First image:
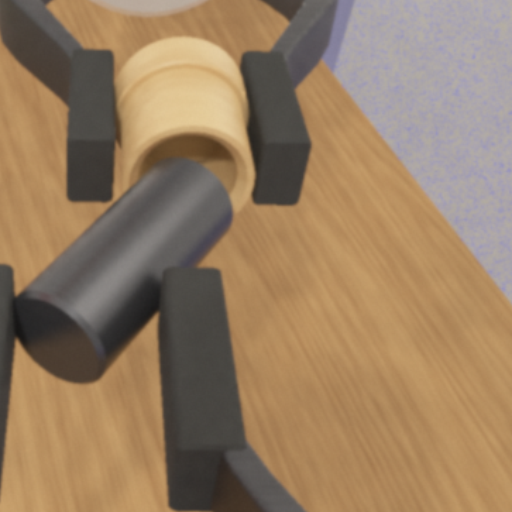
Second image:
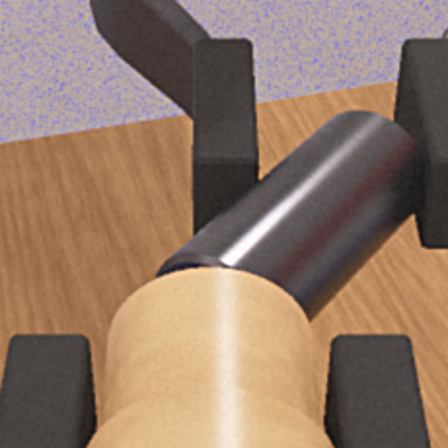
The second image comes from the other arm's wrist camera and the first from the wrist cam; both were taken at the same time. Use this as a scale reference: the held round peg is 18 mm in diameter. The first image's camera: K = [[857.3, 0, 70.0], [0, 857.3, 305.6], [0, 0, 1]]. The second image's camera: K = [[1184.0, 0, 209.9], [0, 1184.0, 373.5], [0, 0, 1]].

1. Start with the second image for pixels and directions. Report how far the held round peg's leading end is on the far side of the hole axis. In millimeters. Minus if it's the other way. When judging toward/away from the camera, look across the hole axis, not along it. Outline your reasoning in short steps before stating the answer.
The second image: tip at [210, 320], hole at [210, 348]
The first image: tip at [190, 199], hole at [188, 182]
Let g be the gap along the axis, d the offset away from the second image's camera, and s the offset to the right in the second image
s ≈ 0.0 mm
In the second image it looks 3.3 mm out along the axis: 0.67 g - 0.74 d = 3.3
In the first image it looks 3.0 mm out along the axis: 0.59 g + 0.79 d - 0.15 s = 3.0
Solving: g = 5.0 mm, d = 0.1 mm
=> 0.1
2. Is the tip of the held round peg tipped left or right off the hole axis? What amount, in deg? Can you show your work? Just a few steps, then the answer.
Tip at [210, 320]
30 mm back along its center line: [330, 205]
If it were straight, that would be at [210, 180]
The difference has a component of 119.4 px right
At about 7.24 px/mm, that's 119.4 / 7.24 = 16.5 mm
Its tail end leans asin(16.5 / 30) = 33° that way, so its tip points left
=> Left, 33°
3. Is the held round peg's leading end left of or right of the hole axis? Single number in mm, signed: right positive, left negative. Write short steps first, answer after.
Tip at [210, 320], hole at [210, 348]
Gap along the axis ≈ 5.0 mm
Pushed straight in, it lands at [210, 348]
Its miss has a component of 0.1 px left
Scale that way ≈ 8.48 px/mm
Offset = 0.1 / 8.48 = 0.0 mm
=> 0.0
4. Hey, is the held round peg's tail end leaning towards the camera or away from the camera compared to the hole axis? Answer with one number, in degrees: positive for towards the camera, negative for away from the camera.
-2
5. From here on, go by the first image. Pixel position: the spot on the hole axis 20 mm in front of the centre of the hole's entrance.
[196, 253]
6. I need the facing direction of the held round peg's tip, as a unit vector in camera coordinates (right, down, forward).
[0.57, -0.59, 0.57]
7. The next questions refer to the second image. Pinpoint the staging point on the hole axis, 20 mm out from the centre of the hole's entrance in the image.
[210, 245]
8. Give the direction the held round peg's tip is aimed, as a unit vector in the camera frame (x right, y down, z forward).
[-0.55, 0.55, -0.62]
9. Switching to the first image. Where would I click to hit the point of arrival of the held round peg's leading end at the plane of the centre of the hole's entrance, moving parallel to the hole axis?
[188, 182]
